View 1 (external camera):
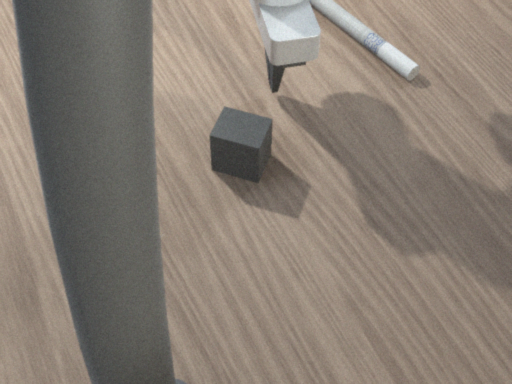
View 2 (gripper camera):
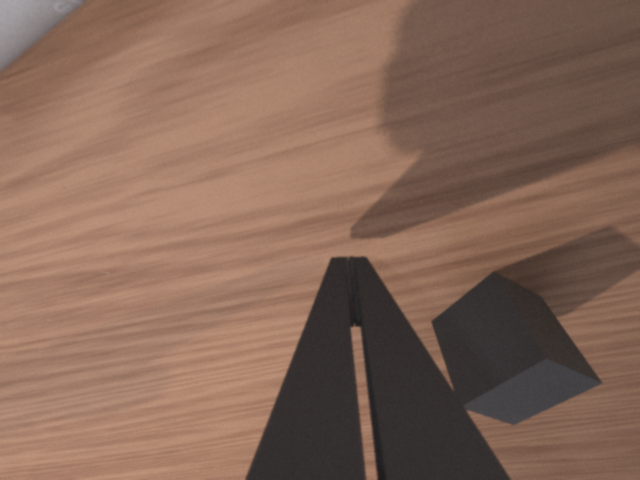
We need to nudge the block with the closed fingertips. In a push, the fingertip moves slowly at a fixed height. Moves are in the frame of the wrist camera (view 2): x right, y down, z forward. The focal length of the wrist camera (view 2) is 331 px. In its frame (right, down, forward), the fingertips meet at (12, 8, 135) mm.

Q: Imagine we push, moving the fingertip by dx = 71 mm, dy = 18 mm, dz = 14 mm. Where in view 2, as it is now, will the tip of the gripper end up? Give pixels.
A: (504, 297)

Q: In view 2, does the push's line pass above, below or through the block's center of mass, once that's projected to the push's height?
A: Above it

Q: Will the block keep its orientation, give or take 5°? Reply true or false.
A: false
